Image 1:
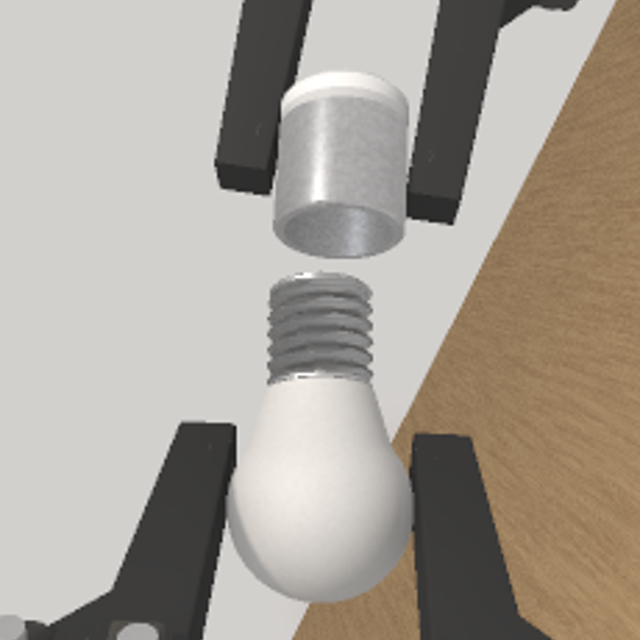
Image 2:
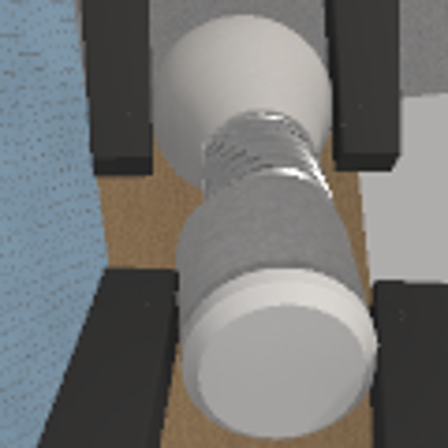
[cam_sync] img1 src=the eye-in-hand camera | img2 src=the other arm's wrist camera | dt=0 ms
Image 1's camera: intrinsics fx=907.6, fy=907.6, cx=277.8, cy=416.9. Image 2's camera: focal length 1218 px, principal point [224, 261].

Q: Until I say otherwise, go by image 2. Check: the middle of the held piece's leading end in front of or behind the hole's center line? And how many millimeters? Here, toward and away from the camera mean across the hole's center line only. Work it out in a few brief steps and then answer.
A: Image 2: leading end at [274, 225], hole at [262, 253]
Image 1: leading end at [320, 290], hole at [338, 233]
Let g be the gap along the axis, d the offset away from image 2's camera, and s the offset to the right in image 2
s ≈ 2.2 mm
In image 2 it looks 3.4 mm out along the axis: 0.54 g - 0.84 d + 0.01 s = 3.4
In image 1 it looks 9.2 mm out along the axis: 0.9 g + 0.42 d - 0.07 s = 9.2
Solving: g = 9.4 mm, d = 2.0 mm
Final answer: 2.0 mm behind
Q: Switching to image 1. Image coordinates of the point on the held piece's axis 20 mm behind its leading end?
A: [320, 411]
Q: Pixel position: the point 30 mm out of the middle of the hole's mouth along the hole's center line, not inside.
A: [329, 413]
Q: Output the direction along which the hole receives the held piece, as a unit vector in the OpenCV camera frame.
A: [0.06, -0.97, 0.24]
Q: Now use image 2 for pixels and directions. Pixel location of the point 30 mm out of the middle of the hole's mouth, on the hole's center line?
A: [244, 142]
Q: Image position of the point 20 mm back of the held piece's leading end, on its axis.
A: [254, 153]
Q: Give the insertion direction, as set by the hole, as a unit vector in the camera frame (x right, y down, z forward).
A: [0.06, 0.54, -0.84]
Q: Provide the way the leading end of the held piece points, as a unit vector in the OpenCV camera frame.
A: [0.11, 0.54, -0.83]
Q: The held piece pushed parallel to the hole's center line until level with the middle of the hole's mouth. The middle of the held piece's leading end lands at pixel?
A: [282, 264]
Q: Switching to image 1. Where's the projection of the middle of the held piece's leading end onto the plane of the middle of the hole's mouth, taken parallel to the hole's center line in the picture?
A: [323, 237]
